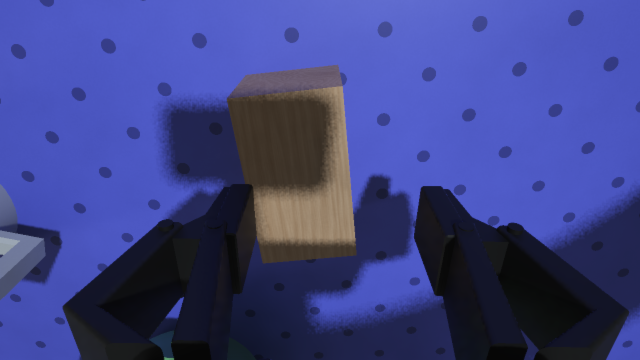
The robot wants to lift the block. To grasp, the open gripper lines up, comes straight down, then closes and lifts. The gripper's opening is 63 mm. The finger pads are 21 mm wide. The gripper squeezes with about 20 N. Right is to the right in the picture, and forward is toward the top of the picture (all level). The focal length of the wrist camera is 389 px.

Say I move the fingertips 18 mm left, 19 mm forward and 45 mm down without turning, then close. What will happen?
It's held firmly, and lifts cleanly.

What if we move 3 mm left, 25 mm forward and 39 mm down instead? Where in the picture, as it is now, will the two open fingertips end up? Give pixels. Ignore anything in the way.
(257, 117) and (397, 119)

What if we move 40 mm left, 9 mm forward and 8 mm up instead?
(139, 201) and (314, 203)

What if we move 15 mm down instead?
(260, 193) and (409, 194)

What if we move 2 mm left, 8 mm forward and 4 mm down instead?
(251, 187) and (412, 189)

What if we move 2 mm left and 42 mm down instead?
(264, 166) and (394, 167)

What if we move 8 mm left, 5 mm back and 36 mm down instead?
(249, 180) and (381, 181)

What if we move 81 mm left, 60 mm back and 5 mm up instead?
(82, 333) and (223, 334)
